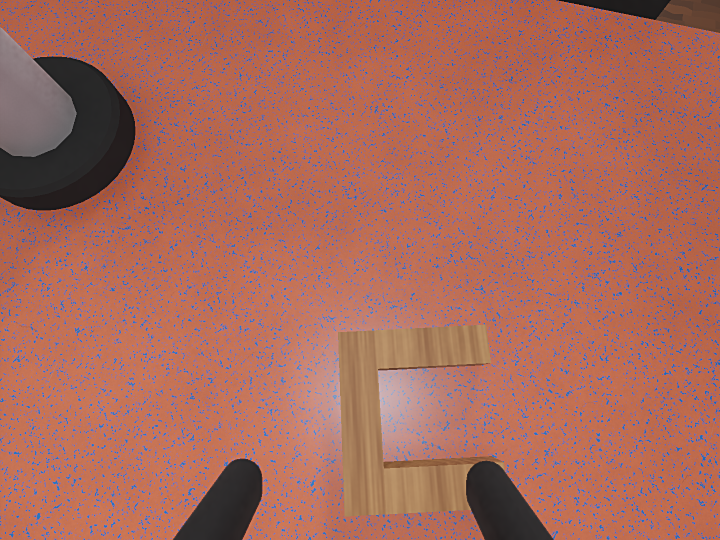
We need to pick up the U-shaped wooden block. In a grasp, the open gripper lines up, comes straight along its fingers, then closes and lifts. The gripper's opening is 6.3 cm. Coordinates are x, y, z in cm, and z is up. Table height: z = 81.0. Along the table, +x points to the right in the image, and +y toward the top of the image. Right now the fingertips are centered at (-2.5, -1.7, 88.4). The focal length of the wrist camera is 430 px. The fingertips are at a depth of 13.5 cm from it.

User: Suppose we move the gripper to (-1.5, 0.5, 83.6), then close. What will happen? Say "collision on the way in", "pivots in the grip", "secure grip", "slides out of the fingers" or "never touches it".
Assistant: never touches it

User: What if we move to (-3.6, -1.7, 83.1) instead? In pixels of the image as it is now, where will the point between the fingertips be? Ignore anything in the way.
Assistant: (338, 458)
